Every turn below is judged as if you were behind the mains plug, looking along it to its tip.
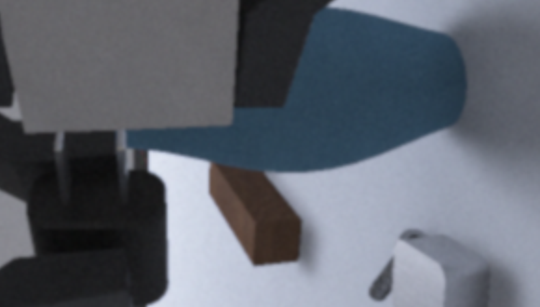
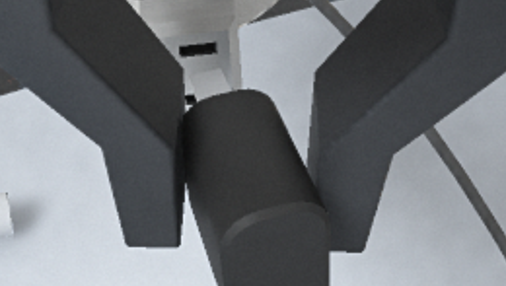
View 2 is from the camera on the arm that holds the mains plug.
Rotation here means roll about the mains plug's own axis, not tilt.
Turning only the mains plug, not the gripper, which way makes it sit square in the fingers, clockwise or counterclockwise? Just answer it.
Clockwise

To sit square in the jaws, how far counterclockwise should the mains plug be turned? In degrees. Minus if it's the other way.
-5
